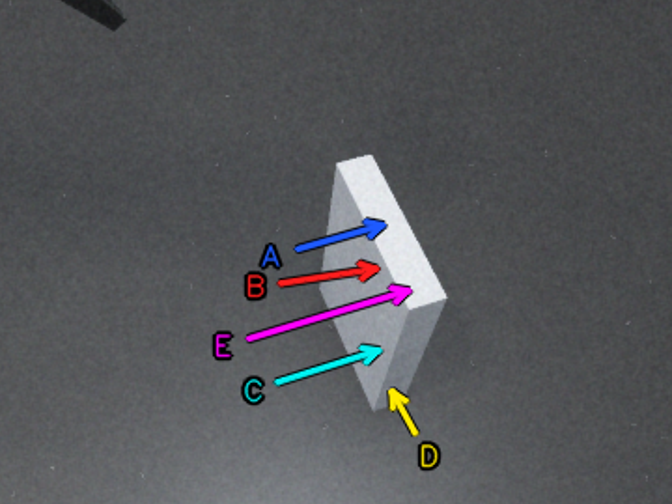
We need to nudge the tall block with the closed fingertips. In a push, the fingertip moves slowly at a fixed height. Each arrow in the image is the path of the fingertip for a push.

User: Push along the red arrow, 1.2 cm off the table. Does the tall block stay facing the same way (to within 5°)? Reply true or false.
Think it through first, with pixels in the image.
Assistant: The push goes from (280, 283) to (375, 268).
In the image, it goes mostly right.
The center of mass is at (372, 292). Projected to the push's height, it's at (362, 331).
The push's line passes above the center of mass.
Pushing right, above the center of mass, turns it clockwise.
Answer: false
